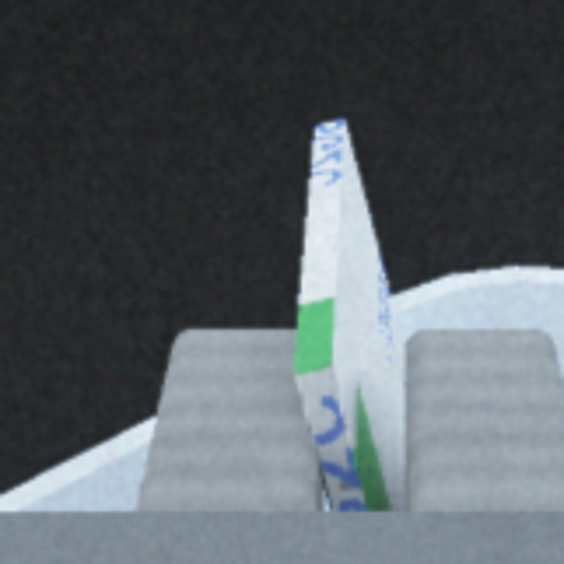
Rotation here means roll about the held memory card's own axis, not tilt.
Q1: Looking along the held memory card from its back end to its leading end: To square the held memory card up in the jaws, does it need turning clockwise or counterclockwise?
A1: Clockwise
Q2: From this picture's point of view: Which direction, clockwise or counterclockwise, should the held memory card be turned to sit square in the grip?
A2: Clockwise
